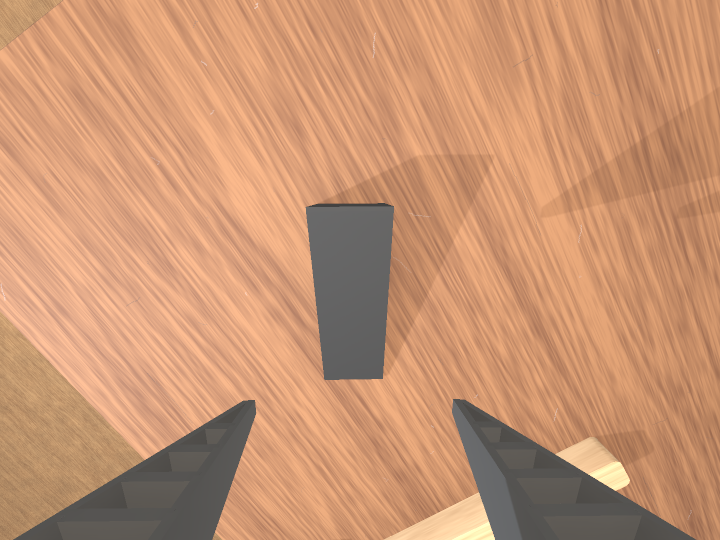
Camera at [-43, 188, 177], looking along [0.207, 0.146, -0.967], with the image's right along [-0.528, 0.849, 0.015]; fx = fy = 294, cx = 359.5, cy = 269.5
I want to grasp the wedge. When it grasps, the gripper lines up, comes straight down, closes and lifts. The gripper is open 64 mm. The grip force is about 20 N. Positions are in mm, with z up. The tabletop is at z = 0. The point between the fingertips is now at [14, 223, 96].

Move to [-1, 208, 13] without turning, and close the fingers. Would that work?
Yes.

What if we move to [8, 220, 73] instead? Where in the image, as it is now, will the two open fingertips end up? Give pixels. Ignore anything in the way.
[274, 350] and [435, 350]

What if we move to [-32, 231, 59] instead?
[352, 271] and [504, 272]

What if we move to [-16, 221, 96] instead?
[293, 330] and [504, 330]

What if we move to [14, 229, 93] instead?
[274, 407] and [463, 406]
